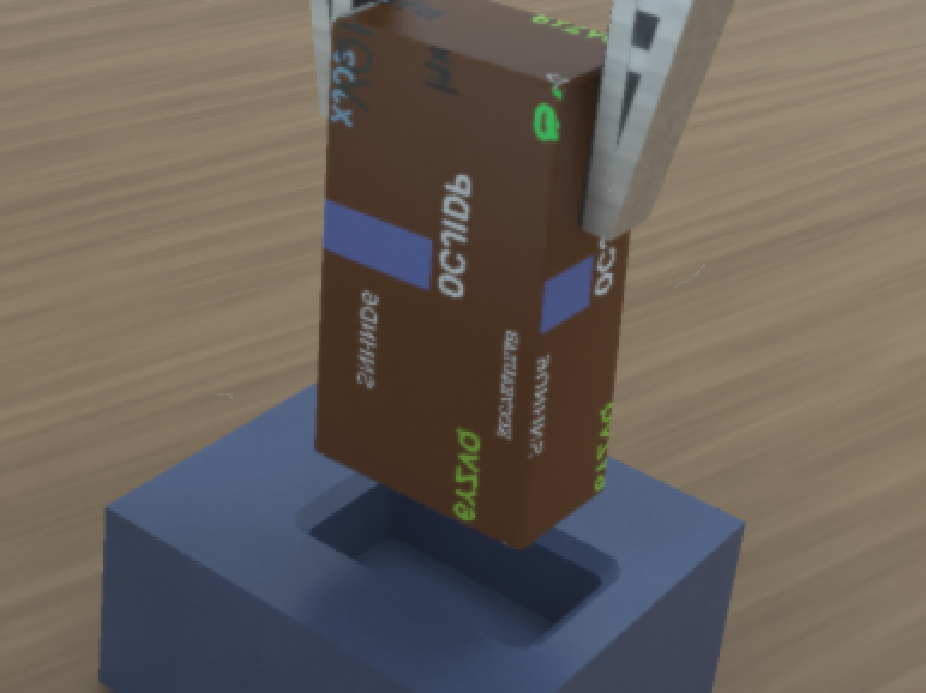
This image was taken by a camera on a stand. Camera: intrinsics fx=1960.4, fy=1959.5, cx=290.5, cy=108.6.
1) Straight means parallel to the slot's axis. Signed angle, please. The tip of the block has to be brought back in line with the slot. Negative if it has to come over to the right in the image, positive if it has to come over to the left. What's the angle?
3°
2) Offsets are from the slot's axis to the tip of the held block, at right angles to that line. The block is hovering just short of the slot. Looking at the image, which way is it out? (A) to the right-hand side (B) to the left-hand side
B
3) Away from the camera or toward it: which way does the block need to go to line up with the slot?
away
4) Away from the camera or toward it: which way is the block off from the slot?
toward
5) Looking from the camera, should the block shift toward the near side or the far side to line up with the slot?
Far side
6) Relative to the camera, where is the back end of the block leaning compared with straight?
Away from the camera
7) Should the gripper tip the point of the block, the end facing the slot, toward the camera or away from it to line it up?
Away from it
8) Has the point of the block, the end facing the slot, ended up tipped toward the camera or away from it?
Toward the camera
